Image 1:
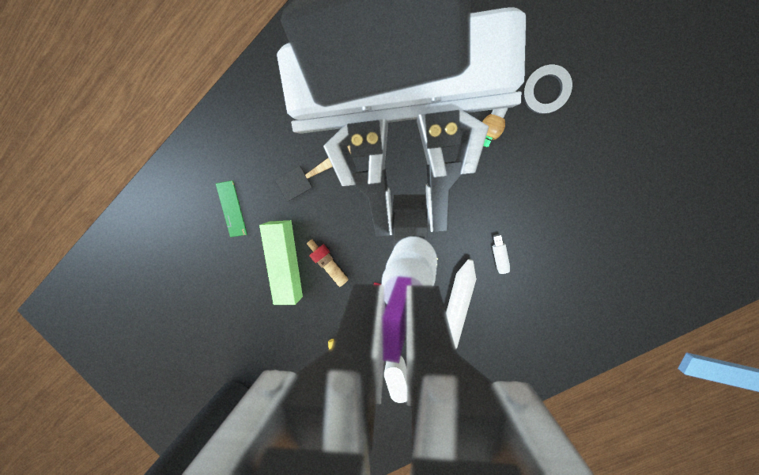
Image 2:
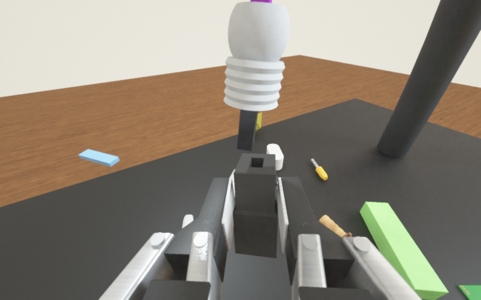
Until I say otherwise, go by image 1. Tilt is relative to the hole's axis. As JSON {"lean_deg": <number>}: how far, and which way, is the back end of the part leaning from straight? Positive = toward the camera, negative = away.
{"lean_deg": 8.8}
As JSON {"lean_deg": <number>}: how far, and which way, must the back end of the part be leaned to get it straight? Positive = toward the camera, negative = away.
{"lean_deg": -8.8}
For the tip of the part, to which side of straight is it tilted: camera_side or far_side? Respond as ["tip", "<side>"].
["tip", "far_side"]
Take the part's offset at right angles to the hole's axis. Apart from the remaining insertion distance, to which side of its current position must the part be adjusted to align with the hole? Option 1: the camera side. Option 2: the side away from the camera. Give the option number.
2
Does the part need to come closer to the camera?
No.
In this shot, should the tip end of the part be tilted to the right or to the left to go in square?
It should be tilted to the left.
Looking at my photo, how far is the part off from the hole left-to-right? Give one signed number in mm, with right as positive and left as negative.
+4.4 mm
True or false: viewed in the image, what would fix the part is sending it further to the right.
False
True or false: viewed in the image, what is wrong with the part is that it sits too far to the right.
True
